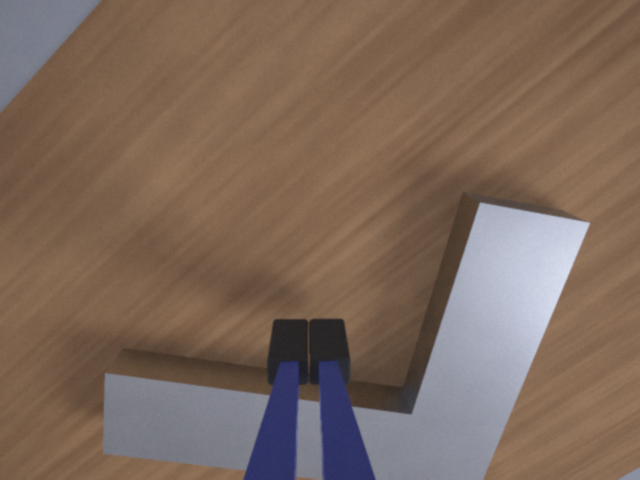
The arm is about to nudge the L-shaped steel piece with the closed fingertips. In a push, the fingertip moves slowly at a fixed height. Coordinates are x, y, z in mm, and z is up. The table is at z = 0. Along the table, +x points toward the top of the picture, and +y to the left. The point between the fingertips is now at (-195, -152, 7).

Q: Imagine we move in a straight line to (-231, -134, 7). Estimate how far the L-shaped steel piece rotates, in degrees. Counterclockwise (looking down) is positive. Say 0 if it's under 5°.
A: 19
